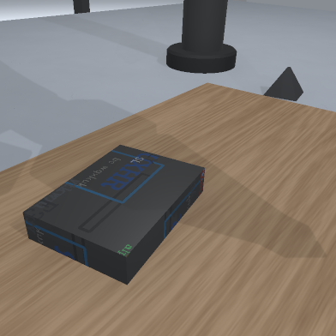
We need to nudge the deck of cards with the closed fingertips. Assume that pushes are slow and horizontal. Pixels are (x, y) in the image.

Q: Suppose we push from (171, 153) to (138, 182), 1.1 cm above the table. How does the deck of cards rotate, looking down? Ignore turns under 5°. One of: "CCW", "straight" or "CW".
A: straight
